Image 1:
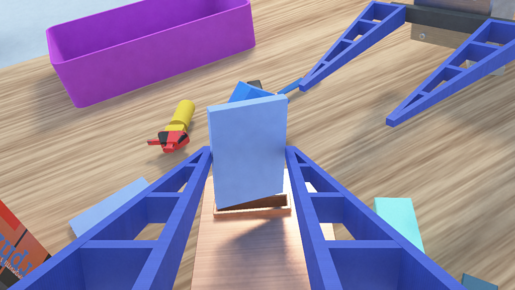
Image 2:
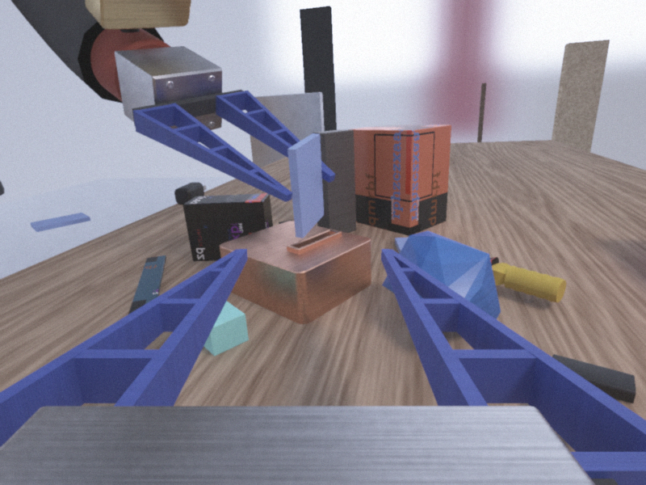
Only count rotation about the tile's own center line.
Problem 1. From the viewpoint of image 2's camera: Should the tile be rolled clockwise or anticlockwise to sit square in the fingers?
clockwise
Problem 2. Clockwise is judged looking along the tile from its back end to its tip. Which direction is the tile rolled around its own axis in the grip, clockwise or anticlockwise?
anticlockwise
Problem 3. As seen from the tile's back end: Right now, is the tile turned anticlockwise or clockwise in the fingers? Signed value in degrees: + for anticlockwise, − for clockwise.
20
